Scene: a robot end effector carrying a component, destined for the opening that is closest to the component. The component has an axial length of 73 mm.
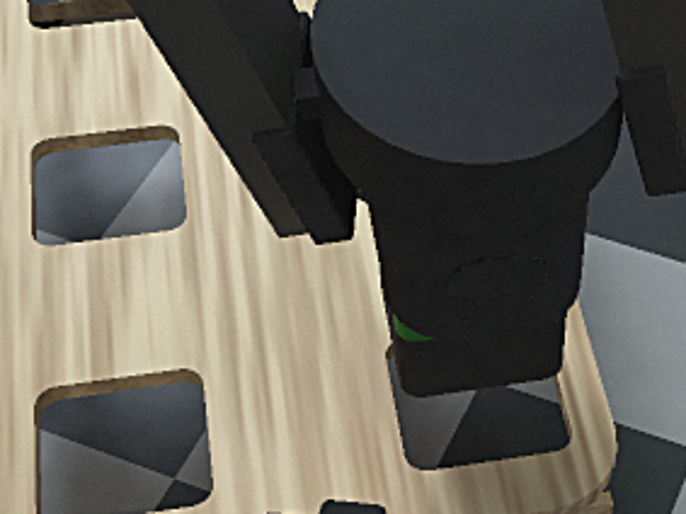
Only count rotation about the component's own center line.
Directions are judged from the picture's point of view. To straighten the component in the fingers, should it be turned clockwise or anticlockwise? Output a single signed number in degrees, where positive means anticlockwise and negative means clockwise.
-13.9
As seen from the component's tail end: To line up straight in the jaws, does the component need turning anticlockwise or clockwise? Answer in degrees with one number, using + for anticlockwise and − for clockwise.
-13.9
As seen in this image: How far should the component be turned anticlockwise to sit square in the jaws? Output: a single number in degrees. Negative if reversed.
-13.9
